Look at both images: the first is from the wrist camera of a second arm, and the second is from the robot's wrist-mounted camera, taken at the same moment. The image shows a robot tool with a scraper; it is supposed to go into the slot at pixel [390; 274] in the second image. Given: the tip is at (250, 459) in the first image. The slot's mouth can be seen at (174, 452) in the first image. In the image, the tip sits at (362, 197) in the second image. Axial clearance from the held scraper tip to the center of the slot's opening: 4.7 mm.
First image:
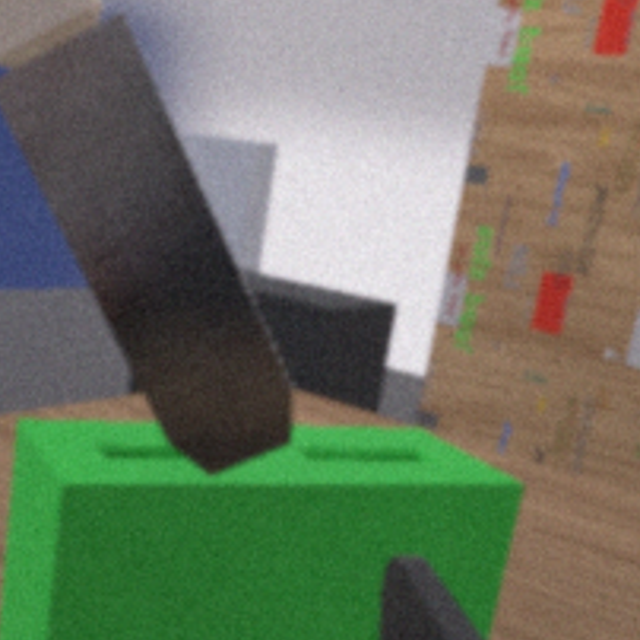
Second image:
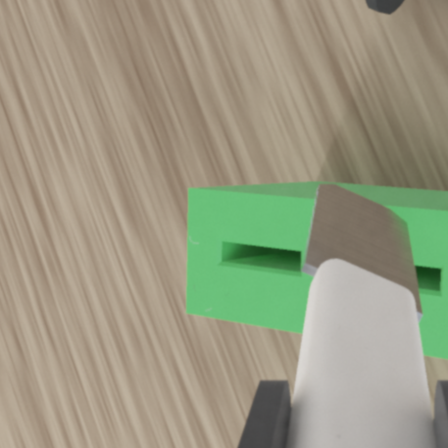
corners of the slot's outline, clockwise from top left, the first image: (100, 446), (235, 448), (247, 458), (109, 456)
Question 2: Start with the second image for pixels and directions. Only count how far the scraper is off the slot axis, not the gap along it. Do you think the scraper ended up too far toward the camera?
No
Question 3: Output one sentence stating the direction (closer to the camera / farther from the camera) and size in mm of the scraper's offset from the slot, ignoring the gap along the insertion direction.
The scraper is 2 mm farther from the camera.
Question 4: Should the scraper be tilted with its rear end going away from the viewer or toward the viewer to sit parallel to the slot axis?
away
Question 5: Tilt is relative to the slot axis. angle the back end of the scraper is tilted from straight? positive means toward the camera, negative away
+29°
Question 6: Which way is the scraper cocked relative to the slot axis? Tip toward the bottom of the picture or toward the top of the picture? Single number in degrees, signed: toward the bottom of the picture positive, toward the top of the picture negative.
-16
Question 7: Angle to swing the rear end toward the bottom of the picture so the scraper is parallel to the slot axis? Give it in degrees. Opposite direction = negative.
-16
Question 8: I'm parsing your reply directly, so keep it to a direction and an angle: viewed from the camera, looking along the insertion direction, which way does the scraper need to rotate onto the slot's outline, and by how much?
counterclockwise 25°
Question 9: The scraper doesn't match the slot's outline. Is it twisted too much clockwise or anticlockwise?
clockwise
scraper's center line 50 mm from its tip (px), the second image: (362, 263)
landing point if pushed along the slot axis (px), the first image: (246, 488)
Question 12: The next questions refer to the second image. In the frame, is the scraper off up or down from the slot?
up
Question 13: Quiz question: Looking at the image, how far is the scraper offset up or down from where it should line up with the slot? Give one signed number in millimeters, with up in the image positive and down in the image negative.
+18 mm
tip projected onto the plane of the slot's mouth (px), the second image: (372, 197)
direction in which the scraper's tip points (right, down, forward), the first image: [0.43, 0.86, 0.26]
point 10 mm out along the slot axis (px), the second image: (368, 278)
